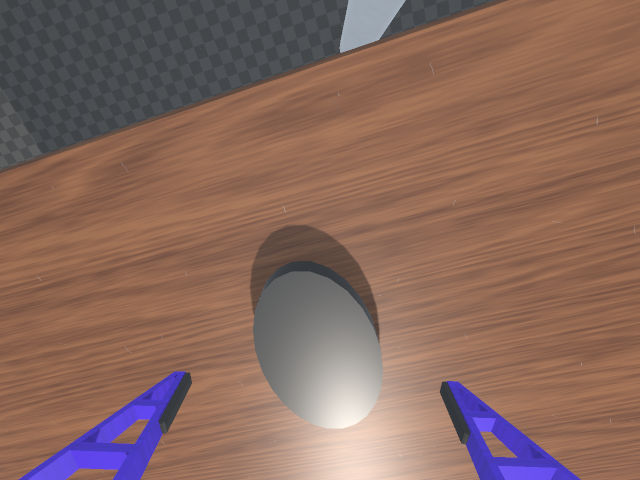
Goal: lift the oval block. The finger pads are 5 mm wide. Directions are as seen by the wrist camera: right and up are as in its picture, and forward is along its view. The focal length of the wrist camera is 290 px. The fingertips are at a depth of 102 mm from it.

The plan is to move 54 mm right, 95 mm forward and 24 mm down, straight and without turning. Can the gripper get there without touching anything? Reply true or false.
false

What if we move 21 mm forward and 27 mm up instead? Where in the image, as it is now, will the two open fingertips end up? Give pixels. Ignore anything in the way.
(213, 291) and (420, 298)

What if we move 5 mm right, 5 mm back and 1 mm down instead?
(200, 386) and (462, 396)

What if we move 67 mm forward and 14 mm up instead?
(242, 299) and (392, 304)

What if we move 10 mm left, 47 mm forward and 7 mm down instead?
(212, 347) and (382, 353)
